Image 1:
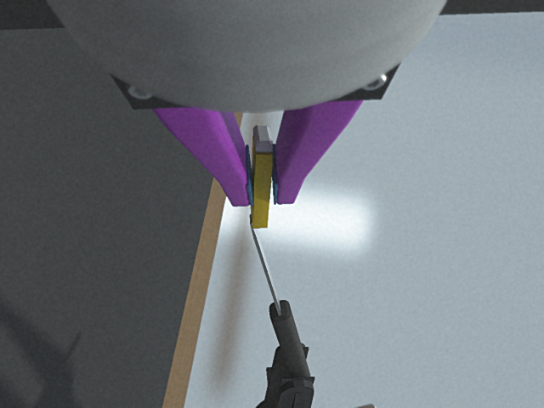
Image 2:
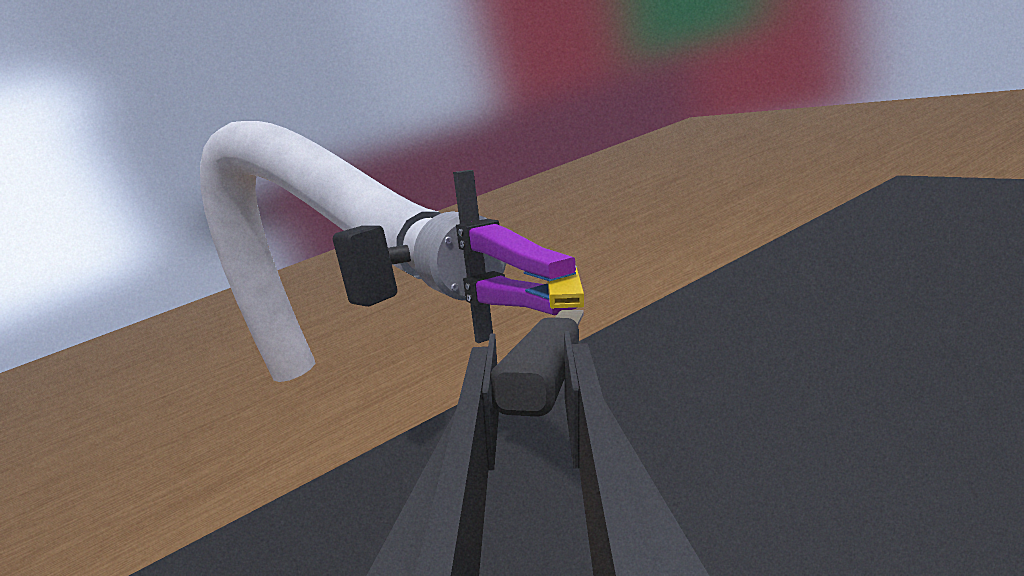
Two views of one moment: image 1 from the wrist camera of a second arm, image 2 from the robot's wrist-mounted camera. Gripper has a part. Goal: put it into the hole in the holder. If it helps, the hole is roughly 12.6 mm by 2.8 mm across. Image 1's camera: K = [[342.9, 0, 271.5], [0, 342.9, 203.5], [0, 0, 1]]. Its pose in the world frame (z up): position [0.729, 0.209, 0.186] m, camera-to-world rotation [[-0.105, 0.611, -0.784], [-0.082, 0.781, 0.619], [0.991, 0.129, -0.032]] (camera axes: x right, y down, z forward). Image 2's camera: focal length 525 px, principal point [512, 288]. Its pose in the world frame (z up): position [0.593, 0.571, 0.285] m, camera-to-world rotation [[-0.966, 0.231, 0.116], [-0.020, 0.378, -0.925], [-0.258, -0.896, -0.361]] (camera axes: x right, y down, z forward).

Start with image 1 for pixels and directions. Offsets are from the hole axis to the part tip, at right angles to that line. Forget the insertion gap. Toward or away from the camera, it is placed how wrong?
Too far away from the camera
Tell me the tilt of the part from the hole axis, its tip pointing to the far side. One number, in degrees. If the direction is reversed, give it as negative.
+8
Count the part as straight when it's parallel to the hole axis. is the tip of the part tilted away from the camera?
yes
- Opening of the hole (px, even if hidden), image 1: [258, 216]
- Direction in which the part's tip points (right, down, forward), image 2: [0.20, -0.09, 0.98]
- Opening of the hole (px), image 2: [567, 300]
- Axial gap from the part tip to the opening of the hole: 4.1 mm
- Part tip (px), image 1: [250, 219]
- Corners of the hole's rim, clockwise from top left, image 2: [554, 298], [579, 298], [579, 303], [554, 303]
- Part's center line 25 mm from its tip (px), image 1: [262, 256]
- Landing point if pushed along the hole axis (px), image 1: [250, 213]
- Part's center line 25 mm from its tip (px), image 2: [568, 318]
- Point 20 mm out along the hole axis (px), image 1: [257, 244]
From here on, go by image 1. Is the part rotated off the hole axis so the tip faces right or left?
Left
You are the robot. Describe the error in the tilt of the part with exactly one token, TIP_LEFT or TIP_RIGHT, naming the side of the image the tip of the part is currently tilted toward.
TIP_LEFT
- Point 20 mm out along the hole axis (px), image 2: [570, 317]
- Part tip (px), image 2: [573, 310]
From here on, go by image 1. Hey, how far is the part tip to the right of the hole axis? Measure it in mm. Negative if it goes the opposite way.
-4.1
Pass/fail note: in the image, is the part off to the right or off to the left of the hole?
Off to the left
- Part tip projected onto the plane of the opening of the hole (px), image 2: [572, 307]
